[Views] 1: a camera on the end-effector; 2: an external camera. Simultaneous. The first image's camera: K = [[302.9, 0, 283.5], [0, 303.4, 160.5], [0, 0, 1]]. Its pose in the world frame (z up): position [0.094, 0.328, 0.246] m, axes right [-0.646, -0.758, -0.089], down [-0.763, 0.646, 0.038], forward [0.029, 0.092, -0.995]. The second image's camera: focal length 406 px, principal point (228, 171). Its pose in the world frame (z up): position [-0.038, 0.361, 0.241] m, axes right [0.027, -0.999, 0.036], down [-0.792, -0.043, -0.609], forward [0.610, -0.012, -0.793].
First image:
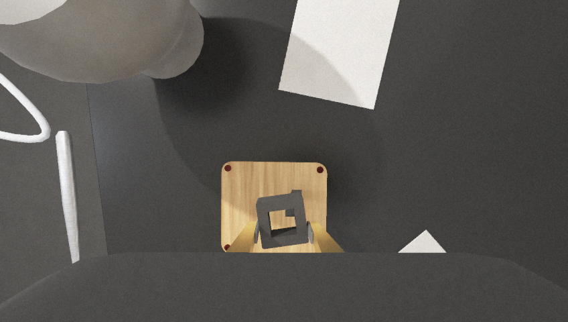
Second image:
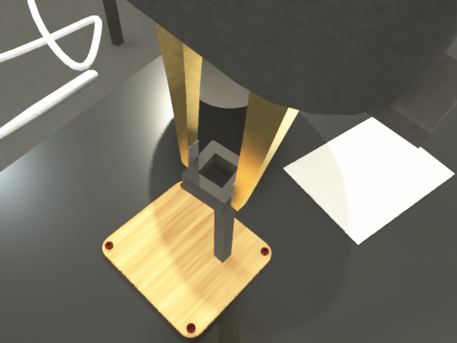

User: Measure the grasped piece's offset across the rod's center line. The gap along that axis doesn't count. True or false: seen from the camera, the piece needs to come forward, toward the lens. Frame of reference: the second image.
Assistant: True
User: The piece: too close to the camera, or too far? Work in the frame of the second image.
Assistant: Too far
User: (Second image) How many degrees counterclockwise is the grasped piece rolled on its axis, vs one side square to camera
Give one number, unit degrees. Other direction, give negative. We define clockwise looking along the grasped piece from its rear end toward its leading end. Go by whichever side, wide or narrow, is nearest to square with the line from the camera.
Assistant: -30
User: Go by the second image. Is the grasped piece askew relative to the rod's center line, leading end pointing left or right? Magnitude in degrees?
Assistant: 3° left
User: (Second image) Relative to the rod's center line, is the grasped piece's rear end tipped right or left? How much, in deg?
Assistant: 3° right
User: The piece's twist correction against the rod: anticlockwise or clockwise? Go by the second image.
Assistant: The twist correction is clockwise.
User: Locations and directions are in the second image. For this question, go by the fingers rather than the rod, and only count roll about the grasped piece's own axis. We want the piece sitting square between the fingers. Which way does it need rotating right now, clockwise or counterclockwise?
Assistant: It needs rotating clockwise, by 8°.
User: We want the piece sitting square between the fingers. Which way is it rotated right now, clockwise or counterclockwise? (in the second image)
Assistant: Right now it's rotated counterclockwise, by 8°.
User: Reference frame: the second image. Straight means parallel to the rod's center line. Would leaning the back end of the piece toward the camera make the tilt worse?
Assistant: Yes
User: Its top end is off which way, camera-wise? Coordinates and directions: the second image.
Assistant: Toward the camera.
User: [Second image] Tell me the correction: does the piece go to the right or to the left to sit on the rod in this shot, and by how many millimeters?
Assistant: To the right, 4.5 millimeters
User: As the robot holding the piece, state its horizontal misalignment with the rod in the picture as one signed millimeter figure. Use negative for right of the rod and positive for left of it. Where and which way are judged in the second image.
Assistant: +4.5 mm
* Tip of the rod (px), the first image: (292, 210)
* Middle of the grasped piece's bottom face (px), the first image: (282, 216)
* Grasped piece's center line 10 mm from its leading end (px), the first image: (282, 221)
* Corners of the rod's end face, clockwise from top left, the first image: (285, 203), (298, 203), (298, 216), (285, 216)
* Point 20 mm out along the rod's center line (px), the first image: (289, 217)
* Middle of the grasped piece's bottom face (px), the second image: (216, 184)
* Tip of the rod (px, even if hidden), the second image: (225, 200)
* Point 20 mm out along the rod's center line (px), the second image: (226, 176)
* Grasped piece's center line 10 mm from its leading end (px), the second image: (218, 173)
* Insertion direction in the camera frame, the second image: [-0.04, 0.61, 0.79]
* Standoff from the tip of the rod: 10.7 mm
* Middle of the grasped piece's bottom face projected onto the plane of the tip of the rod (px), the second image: (216, 196)
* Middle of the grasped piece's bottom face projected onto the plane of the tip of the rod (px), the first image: (283, 212)
